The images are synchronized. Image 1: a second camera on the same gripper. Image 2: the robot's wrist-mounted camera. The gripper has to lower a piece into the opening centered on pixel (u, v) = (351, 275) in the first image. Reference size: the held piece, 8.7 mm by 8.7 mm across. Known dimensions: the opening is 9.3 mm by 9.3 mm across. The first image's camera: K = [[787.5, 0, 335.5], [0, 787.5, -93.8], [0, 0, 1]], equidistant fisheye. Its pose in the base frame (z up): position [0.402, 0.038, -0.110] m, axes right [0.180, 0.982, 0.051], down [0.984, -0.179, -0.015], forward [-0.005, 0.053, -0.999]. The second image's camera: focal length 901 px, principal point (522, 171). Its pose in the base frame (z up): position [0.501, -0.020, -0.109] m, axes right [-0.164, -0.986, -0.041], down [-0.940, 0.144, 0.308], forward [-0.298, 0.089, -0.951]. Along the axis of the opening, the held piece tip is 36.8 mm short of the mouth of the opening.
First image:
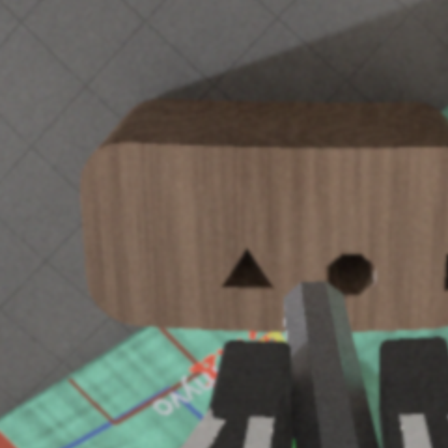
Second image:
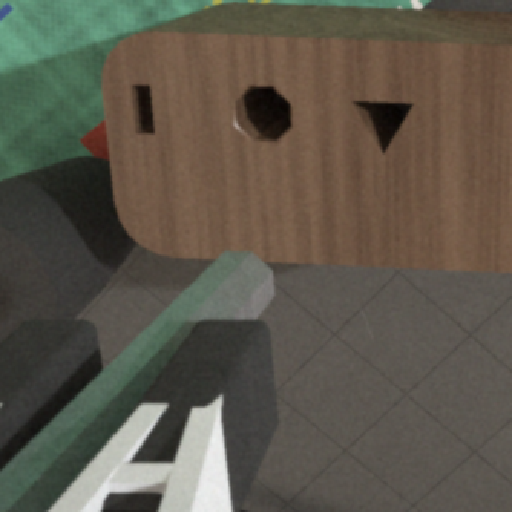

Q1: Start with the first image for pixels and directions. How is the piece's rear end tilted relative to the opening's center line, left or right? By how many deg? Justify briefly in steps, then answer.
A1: Tip at (313, 305)
30 mm back along its center line: (331, 422)
If it were straight, that would be at (320, 422)
The difference has a component of 11.2 px right
At about 8.85 px/mm, that's 11.2 / 8.85 = 1.3 mm
Its rear end leans asin(1.3 / 30) = 2° that way, so its tip points left
Answer: Right, 2°

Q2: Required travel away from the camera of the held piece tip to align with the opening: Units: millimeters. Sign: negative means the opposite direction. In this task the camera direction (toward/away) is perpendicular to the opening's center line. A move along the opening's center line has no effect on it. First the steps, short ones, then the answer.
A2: The first image: tip at (313, 305), opening at (351, 275)
The second image: tip at (243, 280), opening at (262, 114)
Let g be the gap along the axis, d the offset away from the first image's camera, and s the offset to the right in the first image
s ≈ -6.9 mm
In the first image it looks 3.7 mm out along the axis: 0.44 g + 0.9 d + 0.04 s = 3.7
In the second image it looks 16.0 mm out along the axis: 0.39 g - 0.49 d + 0.78 s = 16.0
Solving: g = 37.4 mm, d = -13.9 mm
Answer: +13.9

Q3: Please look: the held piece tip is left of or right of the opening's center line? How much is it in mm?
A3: Left, 6.9 mm
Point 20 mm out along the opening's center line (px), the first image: (359, 323)
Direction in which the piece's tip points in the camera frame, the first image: [-0.09, 0.01, 1.00]
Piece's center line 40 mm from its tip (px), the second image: (76, 465)
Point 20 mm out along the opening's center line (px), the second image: (219, 148)
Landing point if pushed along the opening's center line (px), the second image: (315, 189)
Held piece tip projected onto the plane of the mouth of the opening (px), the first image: (308, 216)
